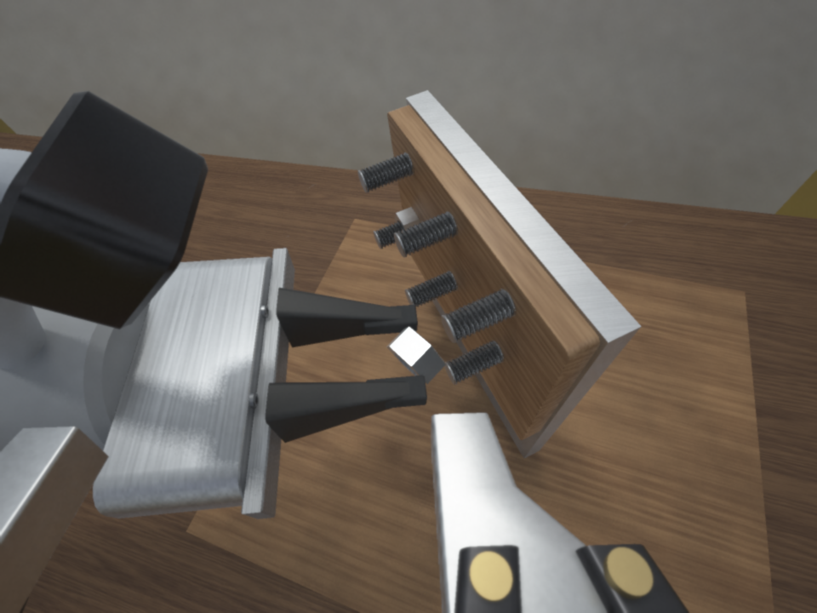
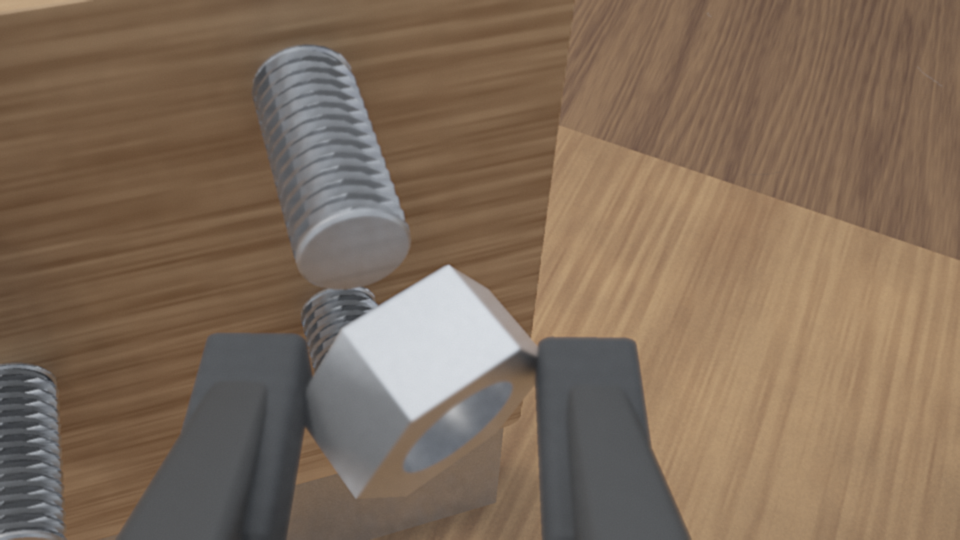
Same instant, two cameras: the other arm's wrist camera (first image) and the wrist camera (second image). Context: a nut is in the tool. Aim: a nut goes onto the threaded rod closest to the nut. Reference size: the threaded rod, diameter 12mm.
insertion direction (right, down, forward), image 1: [0.91, -0.39, 0.13]
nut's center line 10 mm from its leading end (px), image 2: (457, 426)
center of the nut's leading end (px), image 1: (424, 345)
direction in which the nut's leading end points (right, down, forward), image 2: [-0.61, -0.71, 0.36]
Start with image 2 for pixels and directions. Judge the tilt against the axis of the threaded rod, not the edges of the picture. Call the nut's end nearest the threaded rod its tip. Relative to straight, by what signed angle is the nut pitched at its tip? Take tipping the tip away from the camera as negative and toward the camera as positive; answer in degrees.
+10°
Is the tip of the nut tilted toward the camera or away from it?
toward
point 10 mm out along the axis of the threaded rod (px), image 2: (380, 334)
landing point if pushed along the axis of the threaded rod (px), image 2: (368, 264)
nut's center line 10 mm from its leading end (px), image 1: (406, 364)
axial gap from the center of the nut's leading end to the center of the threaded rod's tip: 10.1 mm
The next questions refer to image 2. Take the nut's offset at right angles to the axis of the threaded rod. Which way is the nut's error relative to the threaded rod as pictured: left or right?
Right
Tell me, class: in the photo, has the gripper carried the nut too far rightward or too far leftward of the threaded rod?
It has carried it too far rightward.
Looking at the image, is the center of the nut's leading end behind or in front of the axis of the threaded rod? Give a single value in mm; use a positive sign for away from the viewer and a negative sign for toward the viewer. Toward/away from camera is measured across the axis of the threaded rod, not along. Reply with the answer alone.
2.2
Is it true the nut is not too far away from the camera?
No
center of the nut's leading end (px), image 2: (393, 345)
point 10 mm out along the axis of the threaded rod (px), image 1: (423, 340)
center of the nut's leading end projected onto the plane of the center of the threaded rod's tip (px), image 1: (449, 334)
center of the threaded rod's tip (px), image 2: (355, 254)
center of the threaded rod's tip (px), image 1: (447, 329)
